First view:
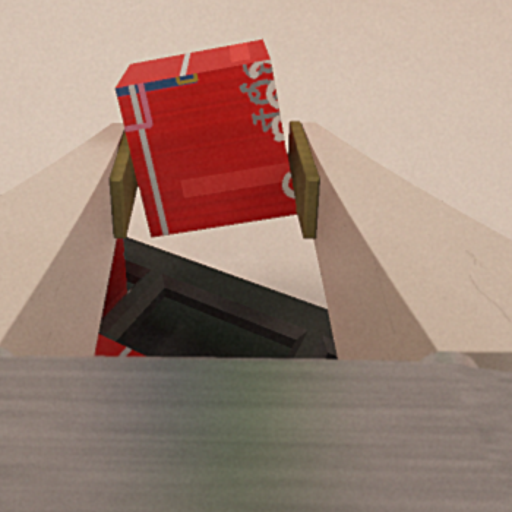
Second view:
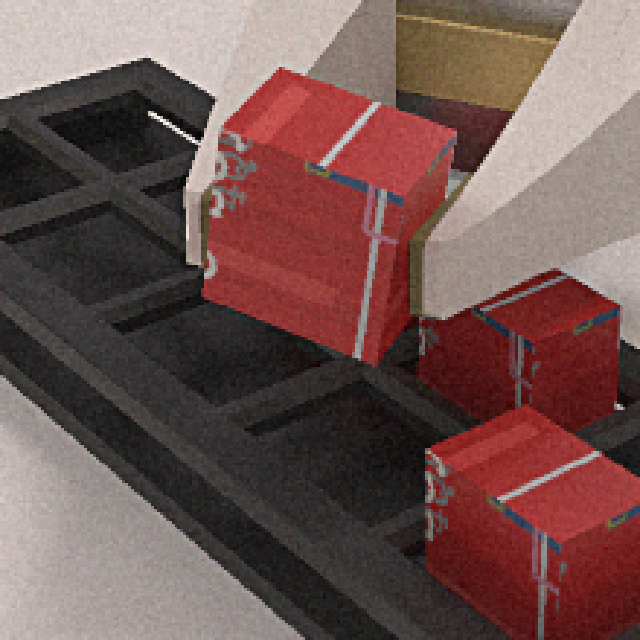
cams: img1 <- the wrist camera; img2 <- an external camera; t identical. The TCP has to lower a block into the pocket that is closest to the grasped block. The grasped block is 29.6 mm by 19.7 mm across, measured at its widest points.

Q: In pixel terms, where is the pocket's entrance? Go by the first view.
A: (200, 340)
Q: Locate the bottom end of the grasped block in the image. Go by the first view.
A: (222, 203)
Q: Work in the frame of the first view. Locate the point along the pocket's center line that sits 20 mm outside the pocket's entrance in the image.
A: (199, 265)
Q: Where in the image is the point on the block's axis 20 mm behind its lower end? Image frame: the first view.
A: (205, 116)
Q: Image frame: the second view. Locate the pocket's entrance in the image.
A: (367, 438)
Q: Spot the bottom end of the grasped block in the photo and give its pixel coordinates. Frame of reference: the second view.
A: (315, 295)
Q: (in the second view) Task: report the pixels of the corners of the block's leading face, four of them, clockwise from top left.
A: (260, 230), (427, 295), (375, 365), (201, 296)
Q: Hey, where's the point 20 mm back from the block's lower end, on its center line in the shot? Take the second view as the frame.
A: (330, 193)
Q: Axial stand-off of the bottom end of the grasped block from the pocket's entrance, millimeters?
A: 29.9 mm
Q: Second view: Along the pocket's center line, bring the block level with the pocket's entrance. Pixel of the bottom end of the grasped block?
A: (318, 456)
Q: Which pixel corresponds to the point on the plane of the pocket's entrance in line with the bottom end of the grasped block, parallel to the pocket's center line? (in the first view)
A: (222, 314)
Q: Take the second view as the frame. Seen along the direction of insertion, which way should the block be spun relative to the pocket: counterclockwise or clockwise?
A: It should be spun clockwise.
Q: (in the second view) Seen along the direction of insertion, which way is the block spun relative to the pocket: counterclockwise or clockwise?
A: It's spun counterclockwise.
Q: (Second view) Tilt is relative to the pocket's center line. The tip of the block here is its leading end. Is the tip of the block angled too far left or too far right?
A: Too far left
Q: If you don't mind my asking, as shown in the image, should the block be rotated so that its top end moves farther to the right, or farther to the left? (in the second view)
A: Its top end should move 7° farther to the left.
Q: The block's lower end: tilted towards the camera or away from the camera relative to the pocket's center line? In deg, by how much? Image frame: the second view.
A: 9 degrees away
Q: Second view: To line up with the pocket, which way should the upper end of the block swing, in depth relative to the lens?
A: Away from the lens
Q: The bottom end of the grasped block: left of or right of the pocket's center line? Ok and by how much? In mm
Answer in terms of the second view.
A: 8.0 mm left
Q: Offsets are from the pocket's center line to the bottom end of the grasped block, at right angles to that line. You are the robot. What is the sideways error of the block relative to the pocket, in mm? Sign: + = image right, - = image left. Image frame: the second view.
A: -8.0 mm
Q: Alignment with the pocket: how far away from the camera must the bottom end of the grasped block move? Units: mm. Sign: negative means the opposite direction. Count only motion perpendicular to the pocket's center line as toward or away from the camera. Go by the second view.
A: 5.0
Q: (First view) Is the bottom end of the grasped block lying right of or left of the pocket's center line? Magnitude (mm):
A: 5.2 mm right
